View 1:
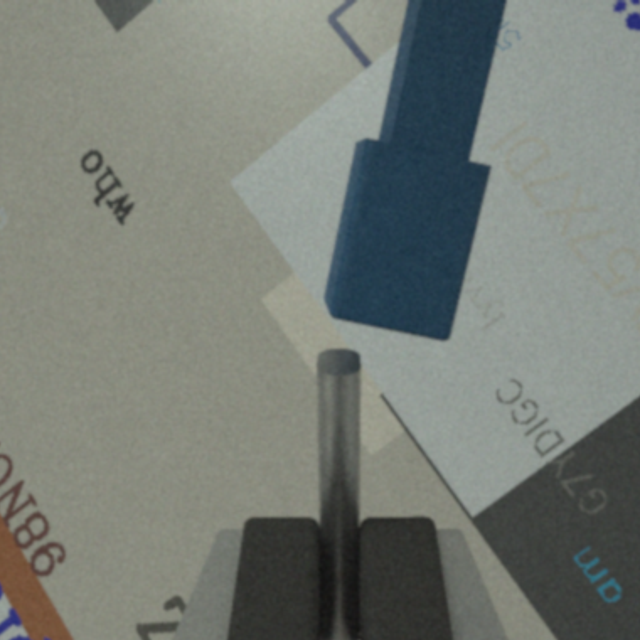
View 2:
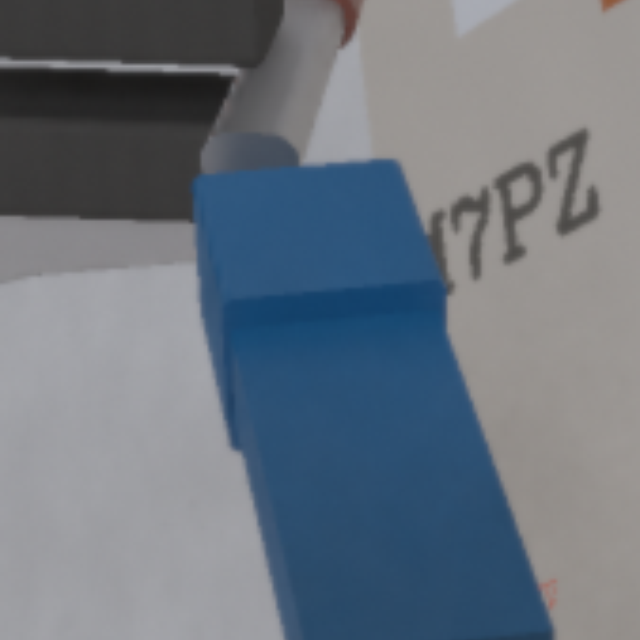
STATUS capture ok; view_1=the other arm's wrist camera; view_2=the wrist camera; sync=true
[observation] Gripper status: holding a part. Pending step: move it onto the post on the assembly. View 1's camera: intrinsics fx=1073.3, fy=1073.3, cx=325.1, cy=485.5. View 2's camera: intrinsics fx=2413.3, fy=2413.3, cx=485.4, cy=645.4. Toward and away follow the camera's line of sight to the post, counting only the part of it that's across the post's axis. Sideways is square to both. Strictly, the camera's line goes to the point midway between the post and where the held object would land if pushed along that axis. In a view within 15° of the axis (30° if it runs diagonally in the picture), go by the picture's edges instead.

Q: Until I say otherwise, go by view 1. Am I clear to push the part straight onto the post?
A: Not yet. Tilt the part's back end 12° left and 14° toward the camera, pivoting on its leading end. Move the part 3.6 mm left and 3.1 mm toward the camera. Then guide it straight on.
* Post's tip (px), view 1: (338, 361)
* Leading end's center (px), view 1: (382, 320)
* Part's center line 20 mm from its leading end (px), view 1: (439, 69)
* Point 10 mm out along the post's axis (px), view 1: (338, 241)
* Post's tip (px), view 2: (250, 163)
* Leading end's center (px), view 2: (299, 238)
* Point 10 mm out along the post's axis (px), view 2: (230, 215)
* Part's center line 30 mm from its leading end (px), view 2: (390, 553)
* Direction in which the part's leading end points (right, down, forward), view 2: [-0.21, -0.63, 0.75]
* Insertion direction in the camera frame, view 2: [0.02, -0.46, 0.89]
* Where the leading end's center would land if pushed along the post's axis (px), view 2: (302, 226)
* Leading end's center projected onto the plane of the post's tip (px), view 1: (382, 347)
